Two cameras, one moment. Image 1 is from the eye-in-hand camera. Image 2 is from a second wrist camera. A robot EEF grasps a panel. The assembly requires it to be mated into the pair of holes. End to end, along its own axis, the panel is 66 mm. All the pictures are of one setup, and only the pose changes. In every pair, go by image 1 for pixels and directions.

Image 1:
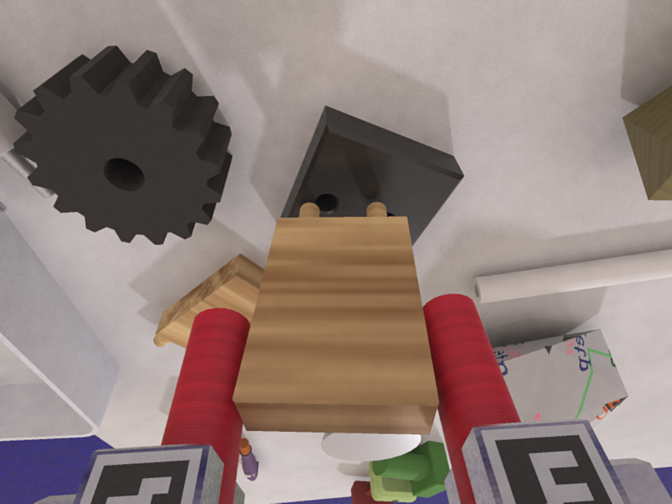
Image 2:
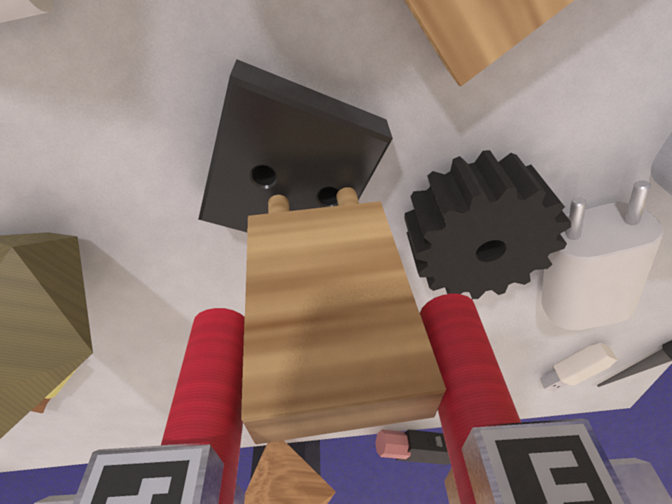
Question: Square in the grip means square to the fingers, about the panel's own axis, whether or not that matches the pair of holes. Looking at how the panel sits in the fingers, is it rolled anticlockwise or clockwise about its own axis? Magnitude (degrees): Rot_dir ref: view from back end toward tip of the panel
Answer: 0°
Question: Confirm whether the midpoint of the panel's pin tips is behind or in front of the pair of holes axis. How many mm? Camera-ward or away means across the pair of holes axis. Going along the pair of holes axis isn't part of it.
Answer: in front, 3.4 mm
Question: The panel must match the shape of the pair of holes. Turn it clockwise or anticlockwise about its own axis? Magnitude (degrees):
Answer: clockwise, 25°
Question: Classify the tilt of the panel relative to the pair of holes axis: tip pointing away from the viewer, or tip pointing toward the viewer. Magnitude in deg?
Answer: away, 3°
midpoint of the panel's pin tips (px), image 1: x=343, y=209
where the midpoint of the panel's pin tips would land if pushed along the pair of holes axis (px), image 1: x=342, y=206
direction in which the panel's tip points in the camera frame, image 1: [0.04, -0.67, 0.74]

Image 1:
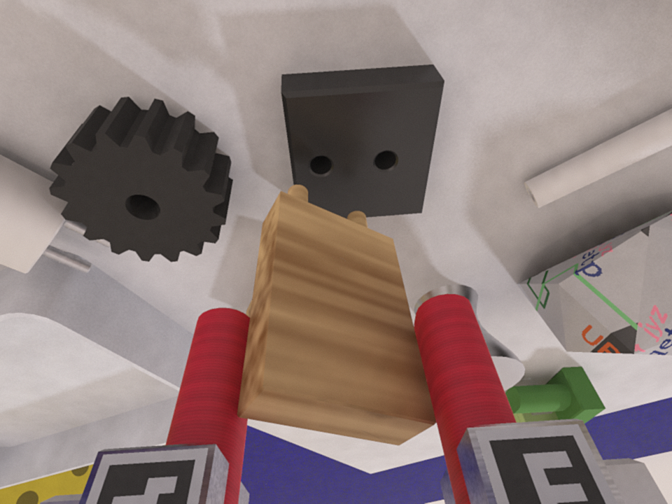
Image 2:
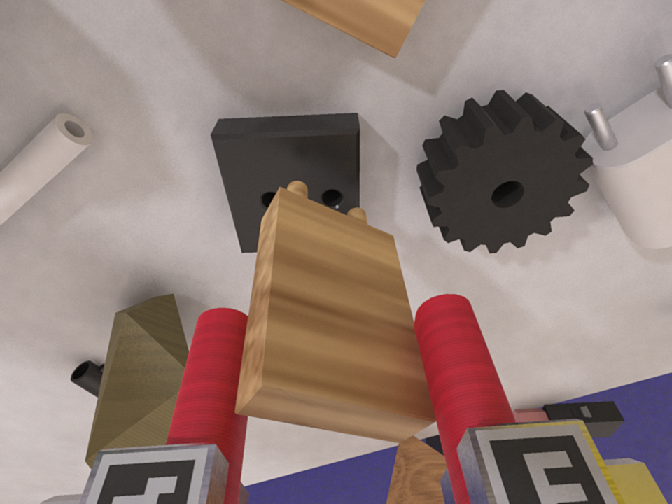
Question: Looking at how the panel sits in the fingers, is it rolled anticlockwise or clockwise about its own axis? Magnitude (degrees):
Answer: clockwise, 32°
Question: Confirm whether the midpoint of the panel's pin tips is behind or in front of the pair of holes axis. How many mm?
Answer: behind, 5.6 mm
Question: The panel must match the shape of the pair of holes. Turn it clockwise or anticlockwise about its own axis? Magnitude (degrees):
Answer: anticlockwise, 32°
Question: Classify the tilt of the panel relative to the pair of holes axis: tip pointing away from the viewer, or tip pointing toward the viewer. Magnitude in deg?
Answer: away, 3°
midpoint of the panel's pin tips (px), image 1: x=328, y=205
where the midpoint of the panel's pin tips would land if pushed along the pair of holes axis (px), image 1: x=325, y=183
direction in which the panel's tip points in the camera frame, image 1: [-0.05, -0.70, 0.72]

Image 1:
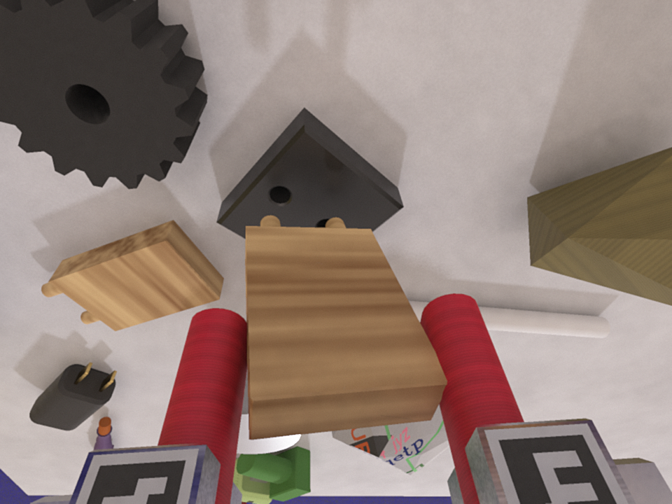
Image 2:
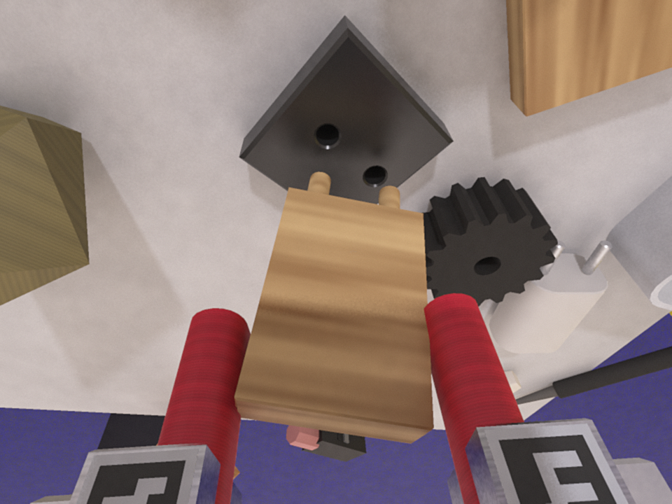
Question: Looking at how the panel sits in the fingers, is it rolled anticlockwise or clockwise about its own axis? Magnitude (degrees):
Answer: clockwise, 11°
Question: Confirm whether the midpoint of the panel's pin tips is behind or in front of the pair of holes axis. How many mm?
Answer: in front, 3.3 mm
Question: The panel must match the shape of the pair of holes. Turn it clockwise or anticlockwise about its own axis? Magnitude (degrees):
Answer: clockwise, 34°
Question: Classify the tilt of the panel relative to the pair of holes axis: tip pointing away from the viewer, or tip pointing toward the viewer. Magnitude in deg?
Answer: away, 8°
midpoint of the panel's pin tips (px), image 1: x=302, y=223
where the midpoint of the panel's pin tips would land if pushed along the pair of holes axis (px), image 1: x=303, y=204
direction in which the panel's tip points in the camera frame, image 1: [-0.20, -0.58, 0.79]

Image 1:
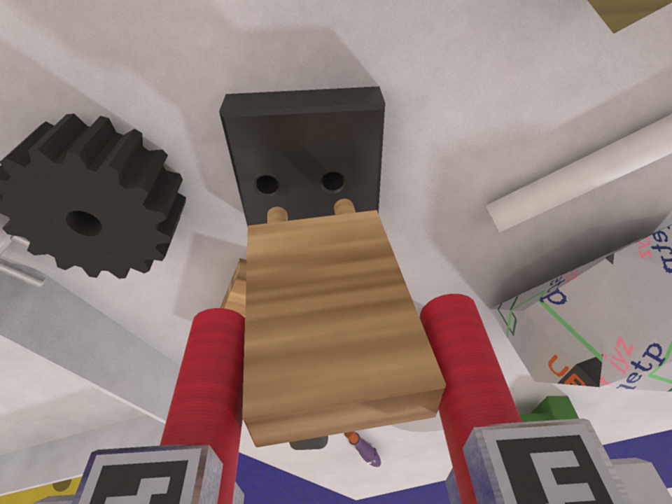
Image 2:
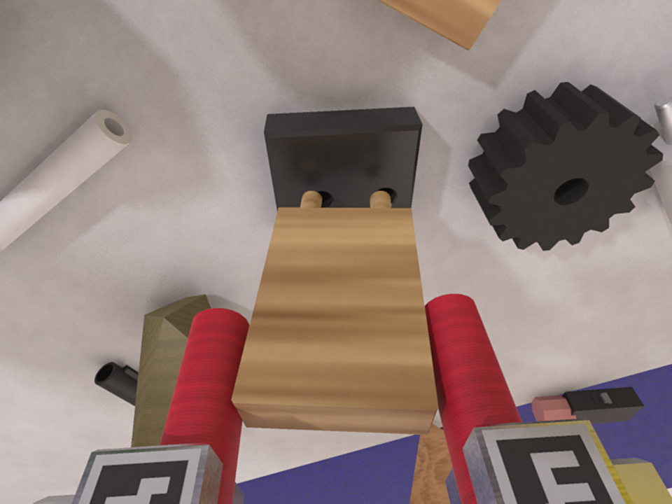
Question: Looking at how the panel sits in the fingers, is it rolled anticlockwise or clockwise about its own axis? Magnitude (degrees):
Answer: 0°
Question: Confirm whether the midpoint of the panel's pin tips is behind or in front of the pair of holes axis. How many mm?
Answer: behind, 5.0 mm
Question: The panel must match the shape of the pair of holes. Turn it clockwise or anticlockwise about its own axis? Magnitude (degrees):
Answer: 0°
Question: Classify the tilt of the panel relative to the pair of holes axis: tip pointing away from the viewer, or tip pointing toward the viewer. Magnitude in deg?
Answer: away, 2°
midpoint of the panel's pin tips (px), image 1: x=310, y=209
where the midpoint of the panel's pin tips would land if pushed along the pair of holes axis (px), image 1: x=310, y=197
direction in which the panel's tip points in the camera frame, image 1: [-0.15, -0.67, 0.73]

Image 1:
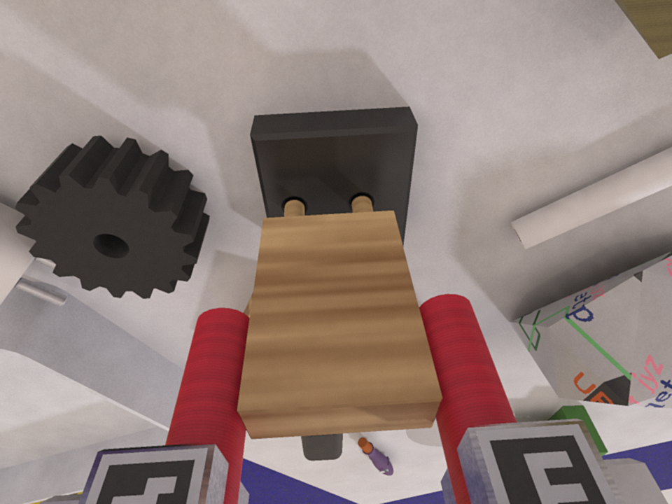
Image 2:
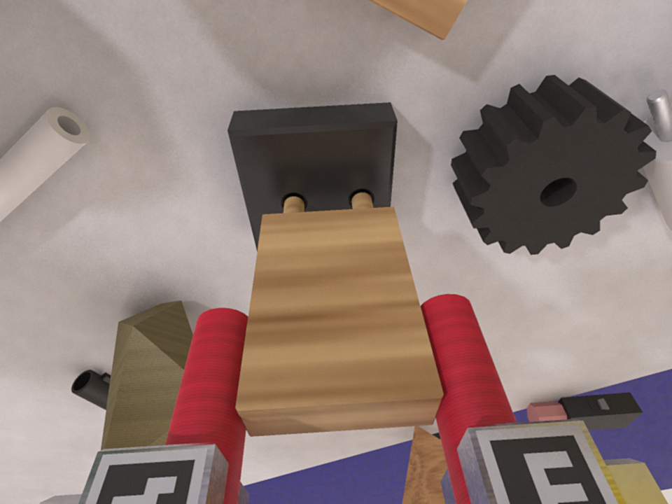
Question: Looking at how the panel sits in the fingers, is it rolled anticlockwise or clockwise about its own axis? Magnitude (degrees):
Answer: 0°
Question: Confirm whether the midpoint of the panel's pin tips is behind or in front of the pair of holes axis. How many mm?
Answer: 0.0 mm
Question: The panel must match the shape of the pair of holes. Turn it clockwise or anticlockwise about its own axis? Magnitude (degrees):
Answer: 0°
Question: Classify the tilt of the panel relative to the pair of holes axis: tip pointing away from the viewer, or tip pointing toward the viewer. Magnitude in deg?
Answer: 0°
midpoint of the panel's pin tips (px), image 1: x=328, y=205
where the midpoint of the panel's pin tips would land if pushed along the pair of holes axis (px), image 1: x=328, y=204
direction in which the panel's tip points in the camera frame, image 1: [-0.05, -0.70, 0.72]

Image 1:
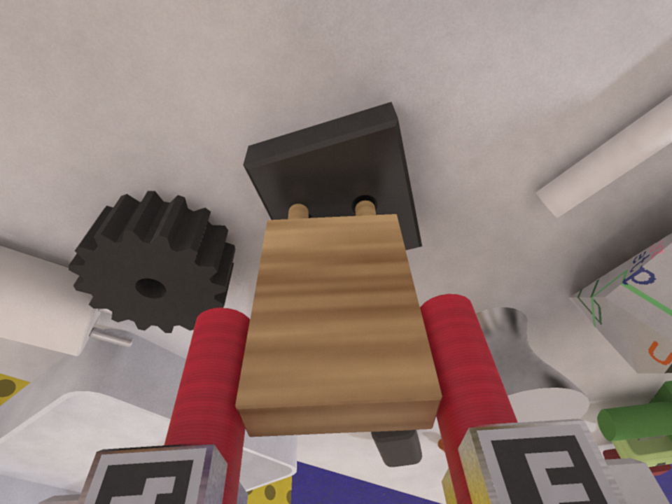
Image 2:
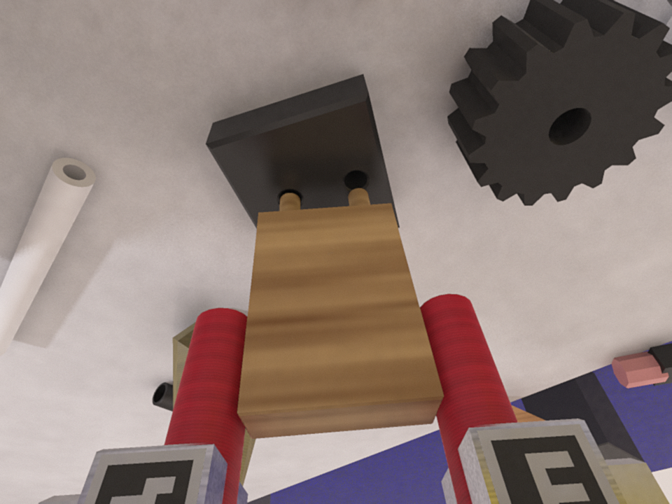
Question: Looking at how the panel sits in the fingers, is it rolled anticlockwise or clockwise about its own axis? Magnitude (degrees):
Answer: 0°
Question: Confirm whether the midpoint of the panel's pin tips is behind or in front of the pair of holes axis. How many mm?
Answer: in front, 2.2 mm
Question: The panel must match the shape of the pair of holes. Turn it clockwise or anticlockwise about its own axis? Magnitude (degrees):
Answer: anticlockwise, 14°
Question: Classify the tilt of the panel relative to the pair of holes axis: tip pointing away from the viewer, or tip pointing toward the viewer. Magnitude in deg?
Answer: 0°
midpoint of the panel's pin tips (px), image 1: x=331, y=209
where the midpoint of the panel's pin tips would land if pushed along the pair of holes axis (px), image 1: x=331, y=208
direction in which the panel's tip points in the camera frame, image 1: [-0.03, -0.67, 0.74]
